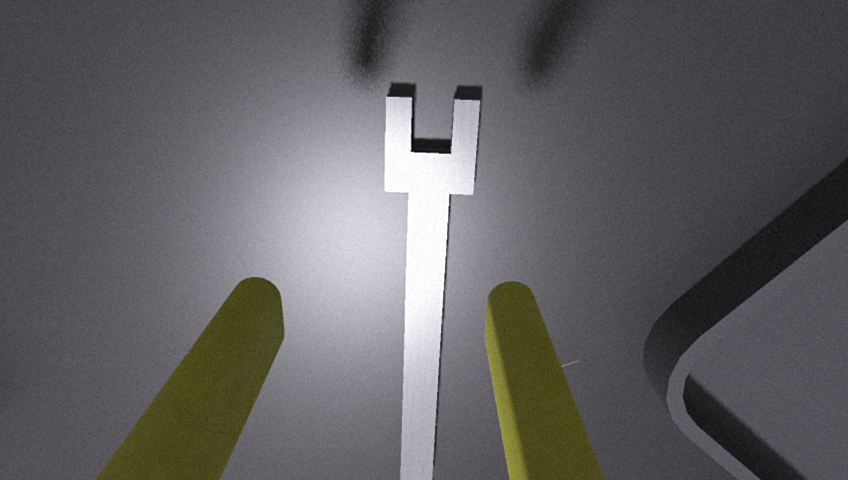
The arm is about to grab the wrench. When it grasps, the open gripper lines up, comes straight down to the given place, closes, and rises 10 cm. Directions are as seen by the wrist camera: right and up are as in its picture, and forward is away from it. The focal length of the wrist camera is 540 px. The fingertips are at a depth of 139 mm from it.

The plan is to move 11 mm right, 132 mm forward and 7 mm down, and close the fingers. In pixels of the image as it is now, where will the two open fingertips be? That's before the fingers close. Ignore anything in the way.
[373, 292] and [477, 294]

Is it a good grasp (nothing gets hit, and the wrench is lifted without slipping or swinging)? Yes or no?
Yes
